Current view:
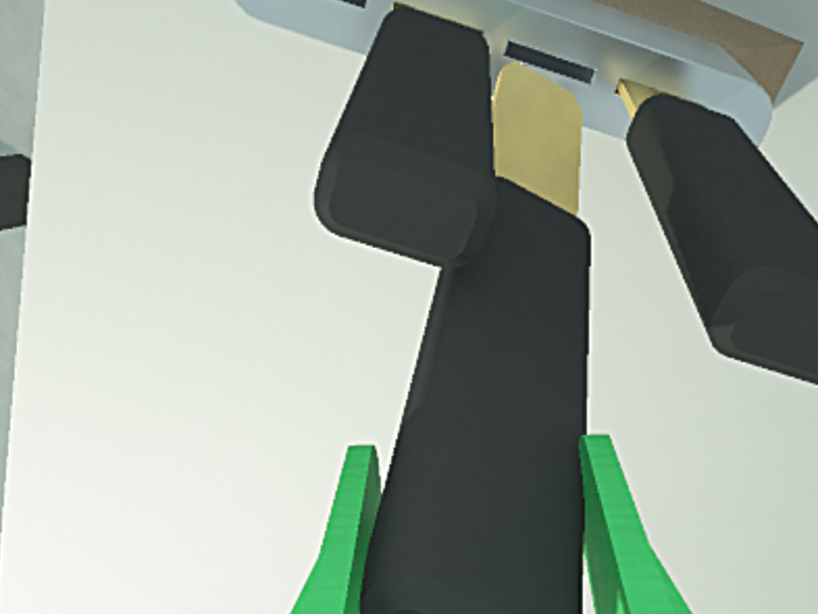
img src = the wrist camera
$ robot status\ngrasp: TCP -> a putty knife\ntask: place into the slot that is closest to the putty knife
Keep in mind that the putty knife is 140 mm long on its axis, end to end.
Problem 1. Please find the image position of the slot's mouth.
(549, 63)
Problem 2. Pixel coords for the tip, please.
(542, 79)
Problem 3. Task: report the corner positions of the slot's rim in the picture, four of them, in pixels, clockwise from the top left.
(509, 41), (595, 70), (589, 84), (504, 55)
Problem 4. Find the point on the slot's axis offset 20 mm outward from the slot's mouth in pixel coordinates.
(556, 87)
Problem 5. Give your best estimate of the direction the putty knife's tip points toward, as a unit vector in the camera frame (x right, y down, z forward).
[0.17, -0.66, 0.73]
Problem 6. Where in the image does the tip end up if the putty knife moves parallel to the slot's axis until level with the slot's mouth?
(540, 69)
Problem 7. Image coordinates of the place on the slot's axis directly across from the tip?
(552, 73)
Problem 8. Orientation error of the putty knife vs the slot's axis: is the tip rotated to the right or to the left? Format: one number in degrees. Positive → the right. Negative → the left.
5
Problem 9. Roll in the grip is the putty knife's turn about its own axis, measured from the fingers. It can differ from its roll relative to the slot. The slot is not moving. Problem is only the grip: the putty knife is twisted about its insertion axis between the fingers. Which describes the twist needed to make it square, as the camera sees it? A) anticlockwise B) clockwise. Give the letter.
A
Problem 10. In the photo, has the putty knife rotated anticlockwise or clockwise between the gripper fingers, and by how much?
It has rotated 31° clockwise between the fingers.
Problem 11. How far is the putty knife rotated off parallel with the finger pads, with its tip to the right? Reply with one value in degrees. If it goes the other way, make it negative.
7
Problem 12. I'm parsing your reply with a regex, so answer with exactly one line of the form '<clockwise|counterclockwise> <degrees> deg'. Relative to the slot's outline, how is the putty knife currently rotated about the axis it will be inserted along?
clockwise 10 deg
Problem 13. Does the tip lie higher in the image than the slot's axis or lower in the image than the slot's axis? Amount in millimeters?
Lower, 1 mm
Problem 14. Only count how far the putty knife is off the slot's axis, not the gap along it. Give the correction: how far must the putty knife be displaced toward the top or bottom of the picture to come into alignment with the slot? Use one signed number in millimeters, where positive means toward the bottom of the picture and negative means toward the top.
-1 mm
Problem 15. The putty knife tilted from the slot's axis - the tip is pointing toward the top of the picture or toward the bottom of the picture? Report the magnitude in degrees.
Up, 6°
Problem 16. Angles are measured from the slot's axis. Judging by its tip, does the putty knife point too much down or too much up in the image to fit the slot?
up
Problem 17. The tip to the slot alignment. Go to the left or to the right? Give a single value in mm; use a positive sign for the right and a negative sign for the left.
2
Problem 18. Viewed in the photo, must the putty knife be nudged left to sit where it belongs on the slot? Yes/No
No
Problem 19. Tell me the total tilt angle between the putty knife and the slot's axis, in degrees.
8°
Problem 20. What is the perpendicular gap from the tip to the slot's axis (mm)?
2 mm
